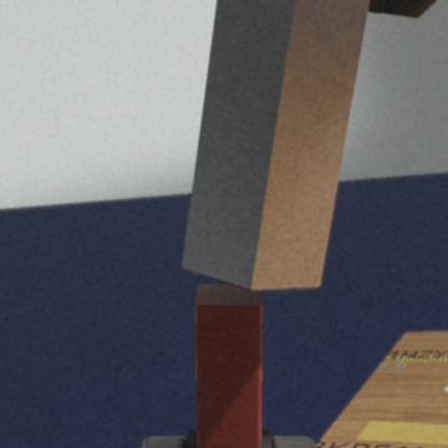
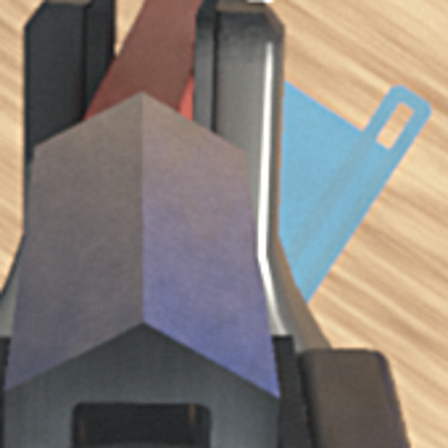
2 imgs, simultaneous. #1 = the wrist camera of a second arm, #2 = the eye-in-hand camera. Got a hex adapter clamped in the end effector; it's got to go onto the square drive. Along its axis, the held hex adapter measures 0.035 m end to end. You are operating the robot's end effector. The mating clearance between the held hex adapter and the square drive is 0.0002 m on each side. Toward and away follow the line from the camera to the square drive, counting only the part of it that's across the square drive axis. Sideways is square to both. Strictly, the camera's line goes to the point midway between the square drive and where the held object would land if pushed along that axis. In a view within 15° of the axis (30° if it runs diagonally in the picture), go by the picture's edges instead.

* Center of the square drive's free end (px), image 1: (228, 294)
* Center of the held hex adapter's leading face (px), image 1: (250, 268)
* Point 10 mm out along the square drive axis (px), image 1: (228, 193)
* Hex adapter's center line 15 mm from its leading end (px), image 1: (273, 115)
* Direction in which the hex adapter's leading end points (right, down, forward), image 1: [-0.14, 0.94, 0.31]
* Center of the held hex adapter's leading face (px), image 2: (138, 204)
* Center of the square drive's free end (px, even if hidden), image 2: (111, 203)
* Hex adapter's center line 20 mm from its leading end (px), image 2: (139, 336)
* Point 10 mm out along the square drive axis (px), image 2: (87, 261)
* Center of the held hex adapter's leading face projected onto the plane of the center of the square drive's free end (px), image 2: (143, 191)
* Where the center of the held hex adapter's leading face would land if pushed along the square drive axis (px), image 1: (250, 291)

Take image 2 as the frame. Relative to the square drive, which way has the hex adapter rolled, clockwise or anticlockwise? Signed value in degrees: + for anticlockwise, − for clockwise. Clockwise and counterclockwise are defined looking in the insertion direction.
-0.6

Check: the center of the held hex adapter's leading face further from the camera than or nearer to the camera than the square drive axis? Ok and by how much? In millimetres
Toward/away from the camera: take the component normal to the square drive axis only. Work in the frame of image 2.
1.6 mm nearer

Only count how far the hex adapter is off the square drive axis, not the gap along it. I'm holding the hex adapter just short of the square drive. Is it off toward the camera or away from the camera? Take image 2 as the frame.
It's off toward the camera.

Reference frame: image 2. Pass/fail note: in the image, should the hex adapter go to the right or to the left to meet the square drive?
To the left

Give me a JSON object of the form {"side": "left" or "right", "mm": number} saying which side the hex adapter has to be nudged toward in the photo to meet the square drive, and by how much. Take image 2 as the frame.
{"side": "left", "mm": 1.6}

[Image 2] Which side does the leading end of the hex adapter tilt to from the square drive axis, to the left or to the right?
Left

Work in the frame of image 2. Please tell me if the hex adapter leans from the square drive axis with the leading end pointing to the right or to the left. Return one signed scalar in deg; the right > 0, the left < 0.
-7.5
